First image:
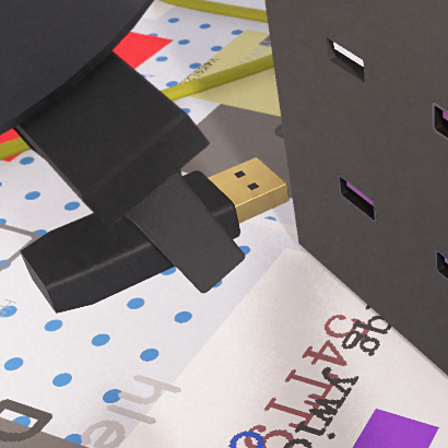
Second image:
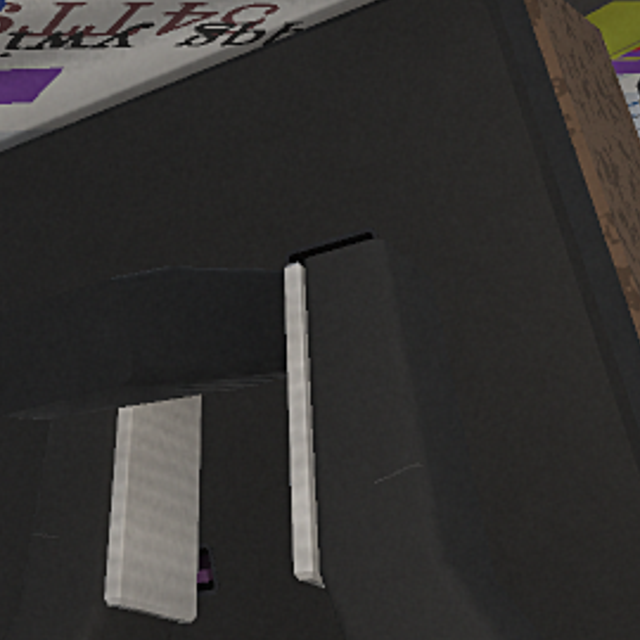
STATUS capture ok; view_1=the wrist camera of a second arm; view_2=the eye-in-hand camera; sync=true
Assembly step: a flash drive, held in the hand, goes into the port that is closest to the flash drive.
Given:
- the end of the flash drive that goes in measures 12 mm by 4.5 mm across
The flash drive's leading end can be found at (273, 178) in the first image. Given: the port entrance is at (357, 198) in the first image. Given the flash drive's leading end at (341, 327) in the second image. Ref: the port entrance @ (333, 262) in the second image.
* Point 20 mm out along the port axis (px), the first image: (275, 235)
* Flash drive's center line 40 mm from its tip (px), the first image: (81, 262)
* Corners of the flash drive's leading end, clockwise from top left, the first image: (256, 156), (287, 182), (290, 201), (260, 174)
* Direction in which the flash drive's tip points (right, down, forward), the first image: [0.78, -0.42, 0.47]
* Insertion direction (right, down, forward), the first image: [0.76, -0.41, 0.50]
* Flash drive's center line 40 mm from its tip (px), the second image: (121, 343)
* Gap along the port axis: 15 mm
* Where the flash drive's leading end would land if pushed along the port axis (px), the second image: (395, 319)
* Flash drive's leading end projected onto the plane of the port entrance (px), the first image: (336, 151)

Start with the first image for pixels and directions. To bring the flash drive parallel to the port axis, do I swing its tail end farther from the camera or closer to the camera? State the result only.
Closer

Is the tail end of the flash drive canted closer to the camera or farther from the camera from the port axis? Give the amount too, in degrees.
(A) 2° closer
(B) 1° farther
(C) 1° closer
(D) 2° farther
D

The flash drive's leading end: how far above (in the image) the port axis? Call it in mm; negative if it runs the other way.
+11

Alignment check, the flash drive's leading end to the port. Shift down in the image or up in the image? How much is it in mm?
Down, 11 mm

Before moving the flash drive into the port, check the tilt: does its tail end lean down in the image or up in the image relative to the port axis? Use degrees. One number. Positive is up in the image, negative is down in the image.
-1

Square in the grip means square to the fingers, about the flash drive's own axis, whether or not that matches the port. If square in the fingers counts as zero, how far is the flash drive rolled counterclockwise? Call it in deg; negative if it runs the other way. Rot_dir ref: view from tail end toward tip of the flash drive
0
